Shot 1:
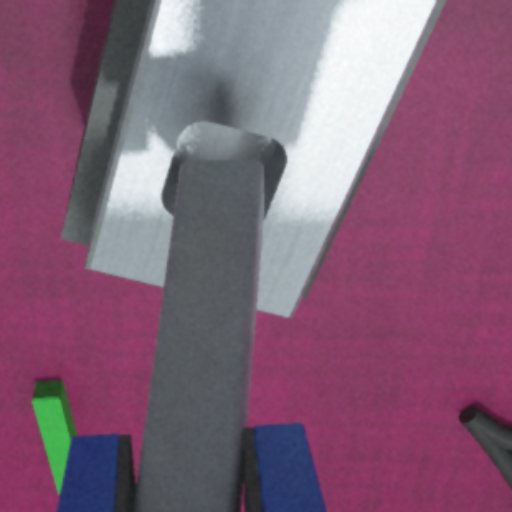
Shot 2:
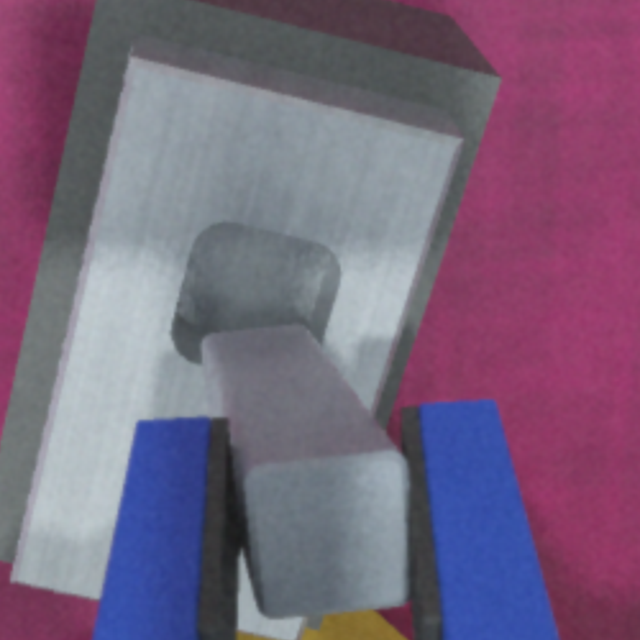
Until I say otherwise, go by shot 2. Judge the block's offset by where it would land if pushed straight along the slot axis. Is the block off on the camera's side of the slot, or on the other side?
the other side
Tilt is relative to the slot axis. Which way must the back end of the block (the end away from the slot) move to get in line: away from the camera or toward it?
Away from the camera
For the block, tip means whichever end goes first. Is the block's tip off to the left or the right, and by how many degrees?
The left, 4°
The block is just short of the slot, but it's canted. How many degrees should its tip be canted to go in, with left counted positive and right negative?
-4°
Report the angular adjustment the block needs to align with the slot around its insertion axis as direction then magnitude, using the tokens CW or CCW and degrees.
CW 20
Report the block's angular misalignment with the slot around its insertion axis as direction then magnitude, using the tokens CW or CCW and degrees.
CCW 20
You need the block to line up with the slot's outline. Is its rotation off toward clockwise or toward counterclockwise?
It's off toward counterclockwise.
